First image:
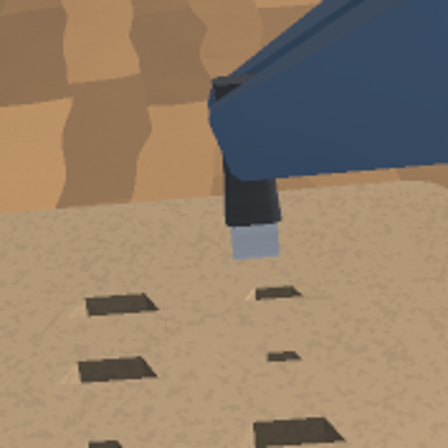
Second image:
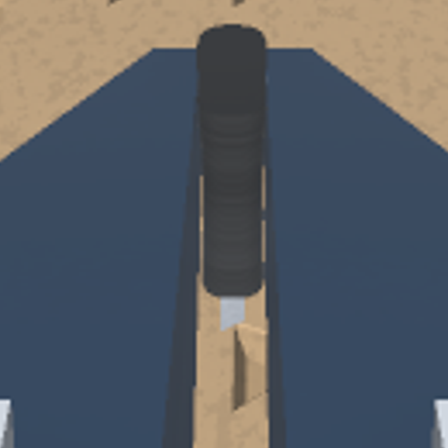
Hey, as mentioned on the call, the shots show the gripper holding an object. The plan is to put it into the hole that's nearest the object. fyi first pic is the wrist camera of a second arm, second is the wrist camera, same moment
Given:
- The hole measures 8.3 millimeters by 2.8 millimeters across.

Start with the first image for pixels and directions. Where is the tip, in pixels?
(256, 255)
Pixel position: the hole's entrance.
(273, 292)
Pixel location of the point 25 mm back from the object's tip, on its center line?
(242, 93)
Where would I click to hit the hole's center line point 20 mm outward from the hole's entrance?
(265, 177)
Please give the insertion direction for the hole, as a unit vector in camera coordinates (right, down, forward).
[0.09, 0.90, 0.42]
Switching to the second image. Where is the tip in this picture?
(233, 295)
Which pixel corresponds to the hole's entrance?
(249, 363)
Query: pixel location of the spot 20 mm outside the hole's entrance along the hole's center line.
(198, 220)
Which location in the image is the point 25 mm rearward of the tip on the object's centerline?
(232, 89)
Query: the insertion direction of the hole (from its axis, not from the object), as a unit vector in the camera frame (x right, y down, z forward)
[0.20, 0.72, 0.67]
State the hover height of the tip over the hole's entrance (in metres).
0.0068 m
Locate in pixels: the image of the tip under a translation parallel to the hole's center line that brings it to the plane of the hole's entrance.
(249, 341)
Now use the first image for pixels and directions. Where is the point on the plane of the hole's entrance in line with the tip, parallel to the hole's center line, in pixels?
(259, 293)
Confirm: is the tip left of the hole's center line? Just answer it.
yes
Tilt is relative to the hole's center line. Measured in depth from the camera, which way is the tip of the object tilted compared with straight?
Toward the camera
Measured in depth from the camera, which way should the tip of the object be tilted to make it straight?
Away from the camera
